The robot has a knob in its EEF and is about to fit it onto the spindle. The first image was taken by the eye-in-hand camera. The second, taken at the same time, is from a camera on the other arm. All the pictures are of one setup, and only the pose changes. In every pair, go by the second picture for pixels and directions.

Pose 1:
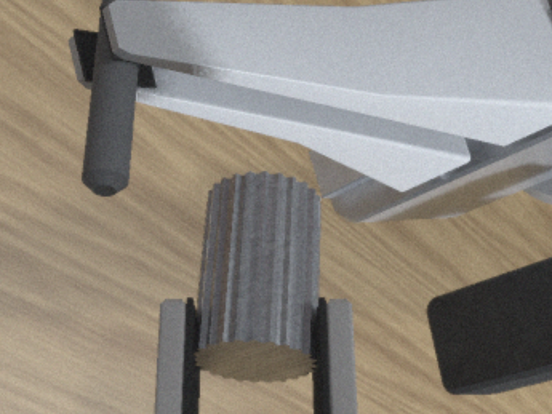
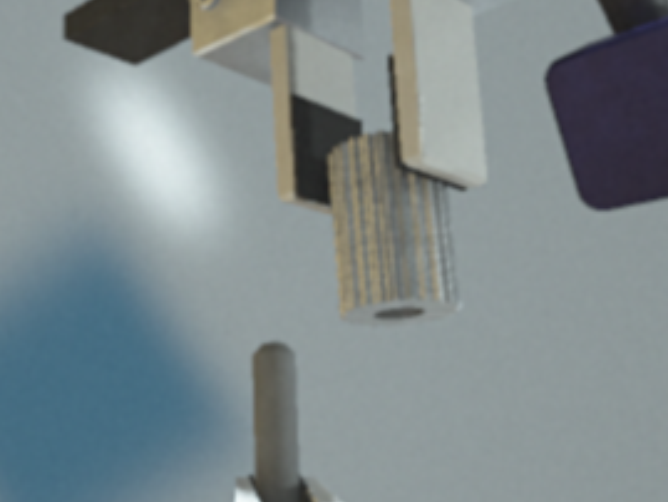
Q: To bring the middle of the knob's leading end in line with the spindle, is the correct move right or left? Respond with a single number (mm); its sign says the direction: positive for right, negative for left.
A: -18.3
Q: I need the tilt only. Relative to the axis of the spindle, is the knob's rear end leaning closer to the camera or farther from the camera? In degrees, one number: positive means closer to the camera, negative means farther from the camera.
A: -3
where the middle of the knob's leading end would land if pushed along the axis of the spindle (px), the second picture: (400, 325)
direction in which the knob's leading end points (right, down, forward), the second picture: [0.02, 0.97, -0.25]

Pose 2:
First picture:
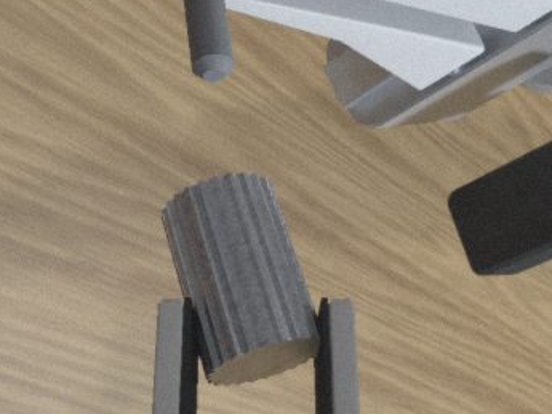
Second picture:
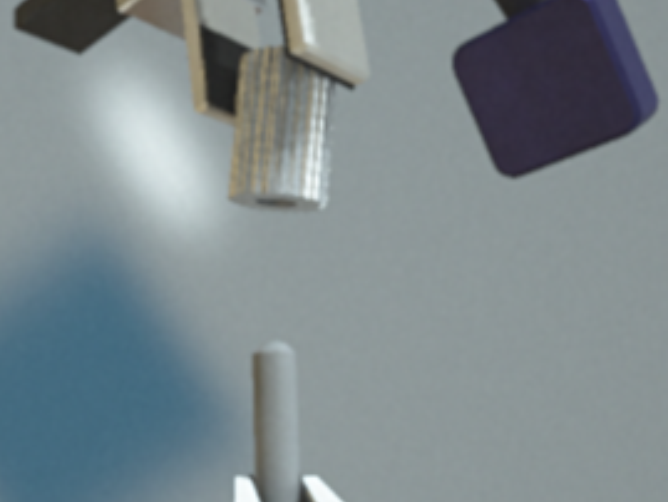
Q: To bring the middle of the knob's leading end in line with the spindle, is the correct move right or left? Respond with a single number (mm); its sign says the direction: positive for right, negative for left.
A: -1.1
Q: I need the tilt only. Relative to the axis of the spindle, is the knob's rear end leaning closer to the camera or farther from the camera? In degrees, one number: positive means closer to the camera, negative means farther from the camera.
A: +6
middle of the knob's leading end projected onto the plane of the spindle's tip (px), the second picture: (280, 347)
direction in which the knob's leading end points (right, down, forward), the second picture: [-0.10, 0.99, -0.08]

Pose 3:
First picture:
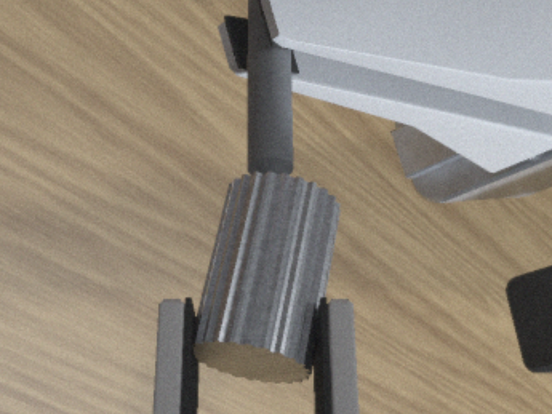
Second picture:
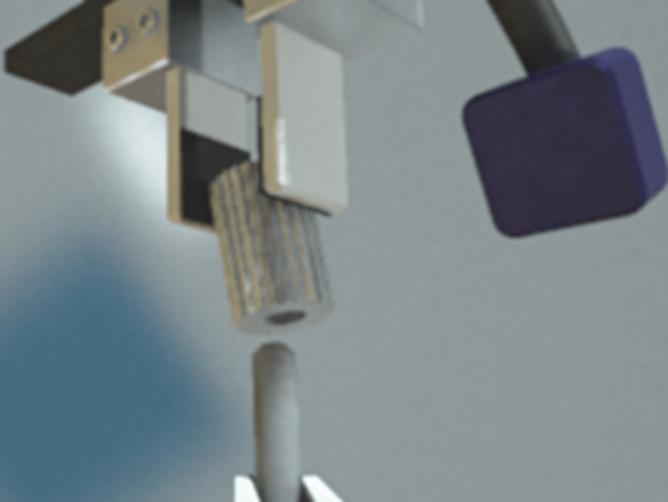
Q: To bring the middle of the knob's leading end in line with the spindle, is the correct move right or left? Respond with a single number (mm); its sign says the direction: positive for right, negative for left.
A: -1.8
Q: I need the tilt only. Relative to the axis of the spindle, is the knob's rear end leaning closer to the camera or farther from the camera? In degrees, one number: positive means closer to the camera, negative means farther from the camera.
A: -7
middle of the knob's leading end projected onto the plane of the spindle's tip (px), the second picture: (284, 342)
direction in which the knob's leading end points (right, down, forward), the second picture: [0.14, 0.93, -0.34]

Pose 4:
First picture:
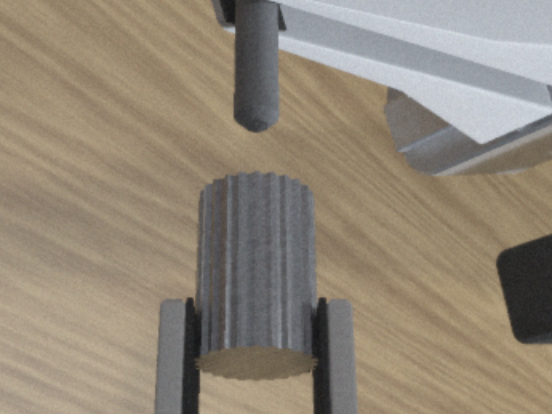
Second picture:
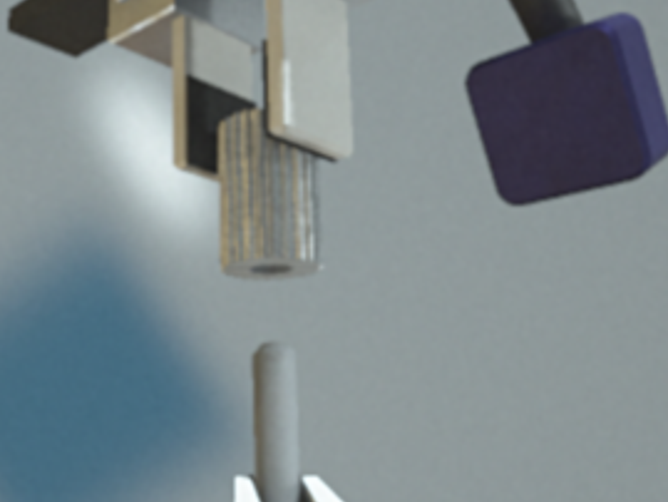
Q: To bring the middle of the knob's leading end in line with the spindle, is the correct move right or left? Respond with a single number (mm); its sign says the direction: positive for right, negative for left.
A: 0.0
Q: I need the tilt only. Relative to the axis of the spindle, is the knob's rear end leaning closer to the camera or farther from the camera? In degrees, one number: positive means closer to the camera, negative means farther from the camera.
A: 0
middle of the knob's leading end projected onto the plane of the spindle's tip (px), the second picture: (273, 343)
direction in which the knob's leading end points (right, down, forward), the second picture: [0.00, 0.98, -0.20]
